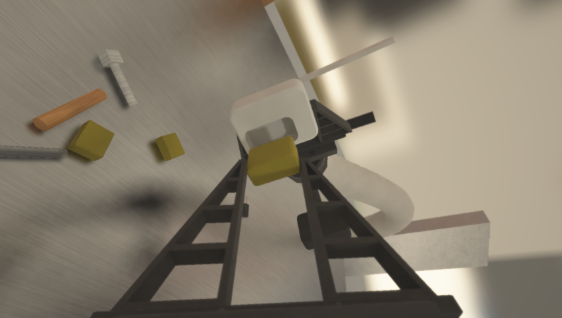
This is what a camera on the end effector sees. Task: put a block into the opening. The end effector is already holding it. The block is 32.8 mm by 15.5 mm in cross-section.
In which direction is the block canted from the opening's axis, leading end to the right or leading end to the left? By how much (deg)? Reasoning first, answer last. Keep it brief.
Leading end at (273, 150)
20 mm back along its center line: (273, 166)
If it were straight, that would be at (273, 166)
The difference has a component of 0.2 px to the left
At about 1.55 px/mm, that's 0.2 / 1.55 = 0.1 mm
Its back end leans asin(0.1 / 20) = 0° that way
=> 0 degrees
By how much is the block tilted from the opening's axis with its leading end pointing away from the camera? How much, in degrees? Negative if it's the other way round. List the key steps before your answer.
If it were straight, the block would be seen about 31° from end-on
It's seen about 31° from end-on
Its back end leans 31 - 31 = 0°
=> 0
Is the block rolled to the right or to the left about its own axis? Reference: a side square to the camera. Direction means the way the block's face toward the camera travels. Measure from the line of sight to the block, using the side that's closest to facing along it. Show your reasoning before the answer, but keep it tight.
Across its leading end, its midline runs from (253, 157) to (293, 143)
Square to the camera, that would run from (251, 151) to (294, 150)
So it's rolled about 21° to the left
=> Left
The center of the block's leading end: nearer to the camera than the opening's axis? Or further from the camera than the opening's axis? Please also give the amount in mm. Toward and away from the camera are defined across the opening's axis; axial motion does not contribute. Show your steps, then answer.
Leading end at (273, 150), opening at (271, 136)
Gap along the axis ≈ 12.0 mm
Pushed straight in, it lands at (273, 142)
Its miss has a component of 6.5 px further from the camera
Scale that way ≈ 1.18 px/mm
Offset = 6.5 / 1.18 = 5.5 mm
=> 5.5 mm further
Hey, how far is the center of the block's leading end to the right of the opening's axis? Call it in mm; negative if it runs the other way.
1.0
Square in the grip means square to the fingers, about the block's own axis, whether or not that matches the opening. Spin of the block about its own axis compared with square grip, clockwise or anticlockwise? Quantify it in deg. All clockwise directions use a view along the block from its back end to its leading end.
20 degrees anticlockwise
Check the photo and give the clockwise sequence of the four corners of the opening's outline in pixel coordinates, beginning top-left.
(242, 133), (291, 115), (300, 139), (253, 155)
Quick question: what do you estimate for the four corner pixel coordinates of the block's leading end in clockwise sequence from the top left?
(249, 149), (290, 135), (296, 151), (257, 164)
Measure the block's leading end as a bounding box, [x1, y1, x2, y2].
[249, 135, 296, 164]
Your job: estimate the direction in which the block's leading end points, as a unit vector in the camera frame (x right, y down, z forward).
[-0.03, -0.55, 0.84]
